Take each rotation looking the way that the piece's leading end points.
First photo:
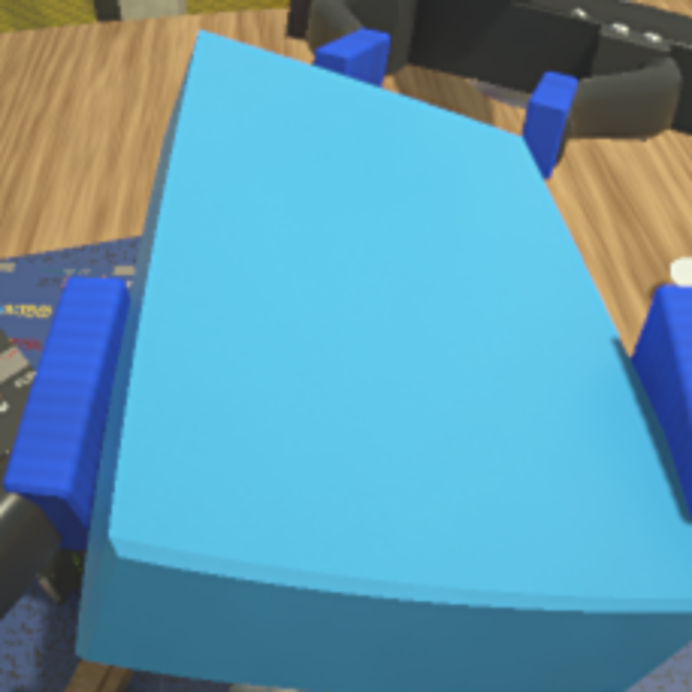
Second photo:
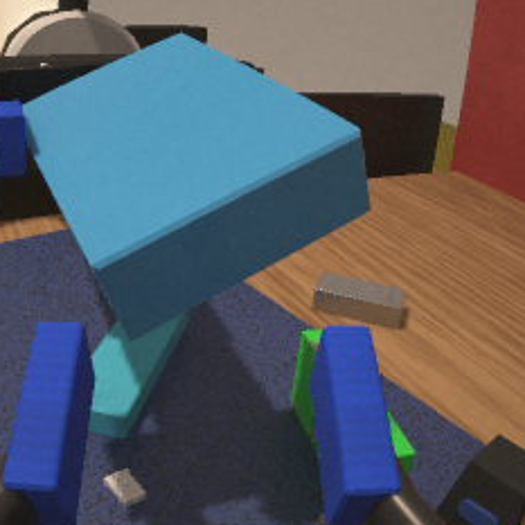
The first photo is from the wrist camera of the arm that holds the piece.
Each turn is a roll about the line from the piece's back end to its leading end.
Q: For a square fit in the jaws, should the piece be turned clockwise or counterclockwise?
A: counterclockwise
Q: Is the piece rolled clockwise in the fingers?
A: yes
